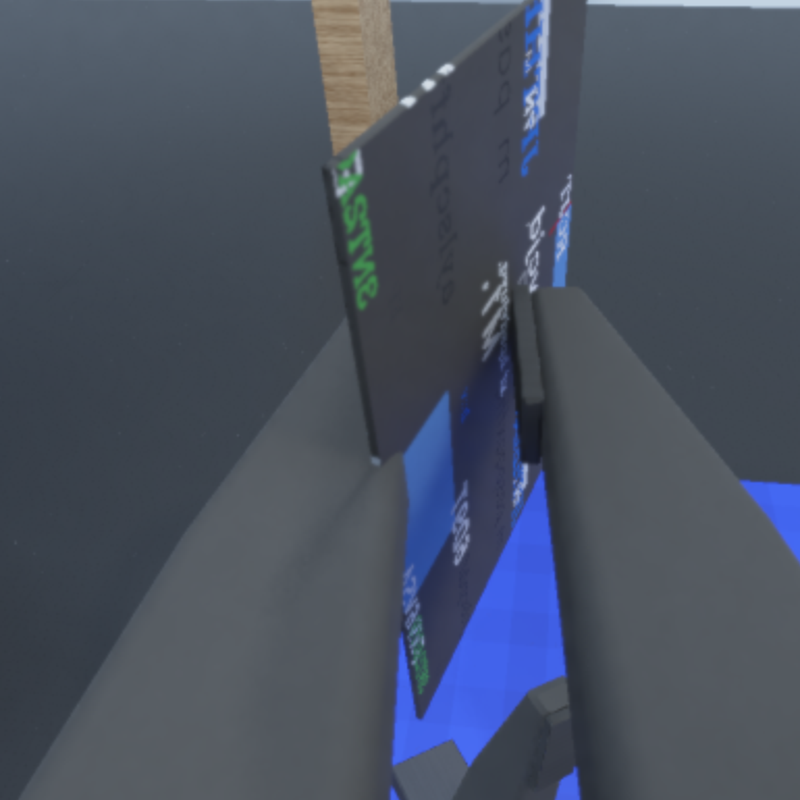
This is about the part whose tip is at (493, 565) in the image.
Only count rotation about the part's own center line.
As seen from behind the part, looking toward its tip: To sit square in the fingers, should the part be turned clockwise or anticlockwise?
anticlockwise
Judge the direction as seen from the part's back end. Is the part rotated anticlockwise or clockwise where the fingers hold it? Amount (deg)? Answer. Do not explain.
clockwise, 25 degrees
